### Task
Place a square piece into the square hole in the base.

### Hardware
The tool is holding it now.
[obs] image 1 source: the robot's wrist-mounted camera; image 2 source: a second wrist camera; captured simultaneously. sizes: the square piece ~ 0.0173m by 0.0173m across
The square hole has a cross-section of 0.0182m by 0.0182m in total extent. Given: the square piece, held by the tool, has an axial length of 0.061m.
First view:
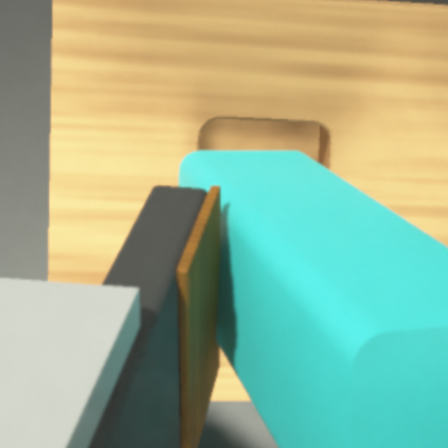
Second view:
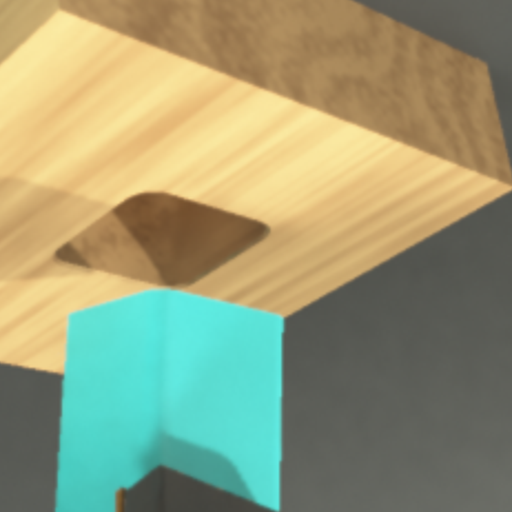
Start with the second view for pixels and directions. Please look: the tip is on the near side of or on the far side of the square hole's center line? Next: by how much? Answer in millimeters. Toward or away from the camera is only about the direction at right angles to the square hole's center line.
3.4 mm to the near side

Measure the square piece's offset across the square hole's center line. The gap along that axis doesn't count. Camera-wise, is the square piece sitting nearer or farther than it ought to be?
nearer

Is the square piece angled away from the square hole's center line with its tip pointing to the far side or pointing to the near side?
Near side

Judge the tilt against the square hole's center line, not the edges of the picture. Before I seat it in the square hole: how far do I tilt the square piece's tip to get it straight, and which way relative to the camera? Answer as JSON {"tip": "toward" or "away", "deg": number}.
{"tip": "away", "deg": 10.3}

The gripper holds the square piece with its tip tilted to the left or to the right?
The tip is tilted to the right.

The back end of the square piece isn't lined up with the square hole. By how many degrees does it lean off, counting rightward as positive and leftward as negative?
-7.8°
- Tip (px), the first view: (244, 216)
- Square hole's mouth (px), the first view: (264, 184)
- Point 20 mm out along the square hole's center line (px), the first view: (272, 225)
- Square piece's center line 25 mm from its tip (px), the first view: (303, 278)
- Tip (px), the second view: (174, 317)
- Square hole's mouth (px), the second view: (161, 244)
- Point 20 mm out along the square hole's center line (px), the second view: (178, 416)
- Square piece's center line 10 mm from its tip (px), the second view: (170, 412)
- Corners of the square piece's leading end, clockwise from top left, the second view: (58, 316), (159, 286), (291, 317), (187, 342)
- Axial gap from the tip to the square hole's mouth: 10.3 mm
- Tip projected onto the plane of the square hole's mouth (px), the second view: (165, 229)
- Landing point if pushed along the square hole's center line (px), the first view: (242, 196)
